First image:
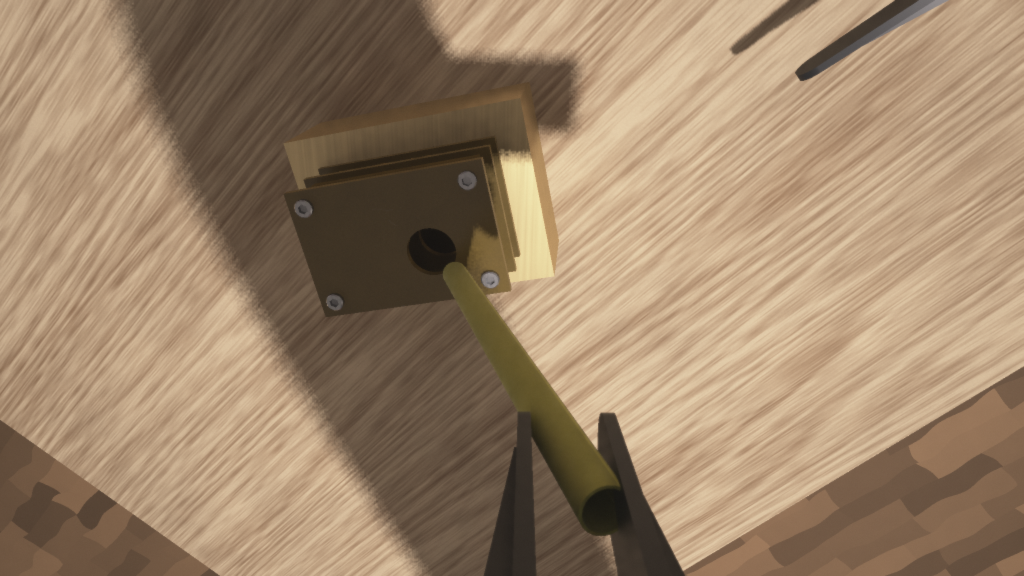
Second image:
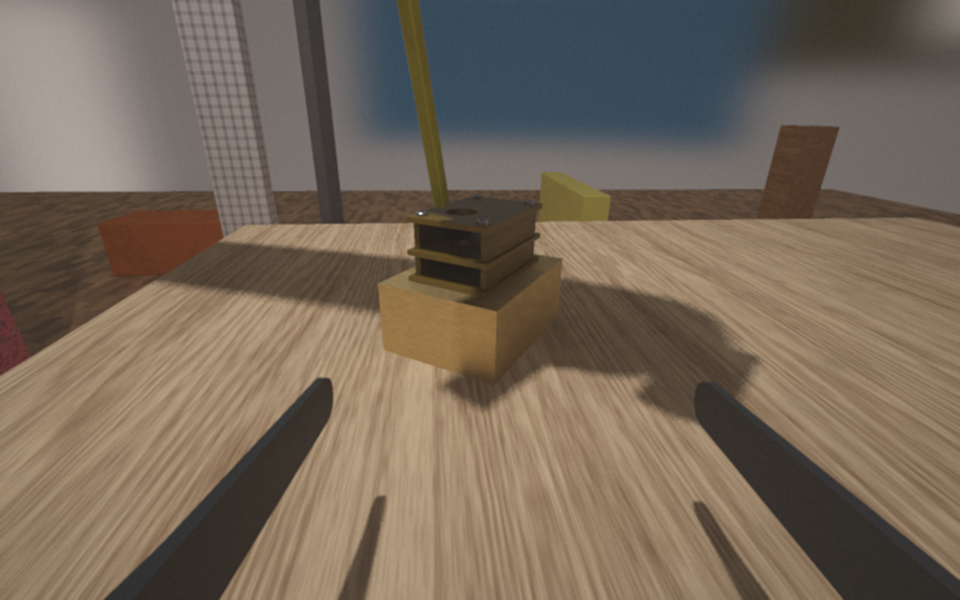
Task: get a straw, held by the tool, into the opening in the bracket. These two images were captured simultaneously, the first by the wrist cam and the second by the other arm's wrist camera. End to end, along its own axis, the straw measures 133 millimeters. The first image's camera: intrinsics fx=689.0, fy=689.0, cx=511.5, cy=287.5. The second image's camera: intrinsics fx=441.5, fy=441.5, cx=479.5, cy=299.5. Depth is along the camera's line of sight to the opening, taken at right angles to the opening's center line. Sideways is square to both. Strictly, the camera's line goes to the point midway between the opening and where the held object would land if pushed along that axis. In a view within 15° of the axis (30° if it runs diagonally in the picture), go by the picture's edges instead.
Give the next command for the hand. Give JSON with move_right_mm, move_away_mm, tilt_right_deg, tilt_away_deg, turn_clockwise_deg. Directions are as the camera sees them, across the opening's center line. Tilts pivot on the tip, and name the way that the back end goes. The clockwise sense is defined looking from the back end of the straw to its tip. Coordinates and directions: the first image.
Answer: {"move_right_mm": -9.8, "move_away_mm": -0.9, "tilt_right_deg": -13, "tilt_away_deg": 17, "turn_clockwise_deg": 0}
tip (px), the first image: x=454, y=273
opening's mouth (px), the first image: x=431, y=251
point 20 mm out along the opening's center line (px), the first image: x=416, y=277
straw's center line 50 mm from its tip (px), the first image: x=486, y=322
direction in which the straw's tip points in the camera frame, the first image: [-0.23, -0.26, 0.94]
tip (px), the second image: x=441, y=203
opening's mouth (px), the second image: x=461, y=211
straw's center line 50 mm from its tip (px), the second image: x=423, y=97
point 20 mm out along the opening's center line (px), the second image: x=461, y=170
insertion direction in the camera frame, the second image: [-0.01, 0.92, 0.39]
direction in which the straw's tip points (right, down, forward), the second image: [0.09, 0.72, 0.69]
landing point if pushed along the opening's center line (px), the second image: x=441, y=212
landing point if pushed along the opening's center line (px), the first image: x=457, y=268
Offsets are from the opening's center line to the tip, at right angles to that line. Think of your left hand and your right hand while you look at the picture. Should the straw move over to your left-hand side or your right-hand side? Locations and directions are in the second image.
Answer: It should move over to the right-hand side.
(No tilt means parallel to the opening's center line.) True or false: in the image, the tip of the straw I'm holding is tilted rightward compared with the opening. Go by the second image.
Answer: True
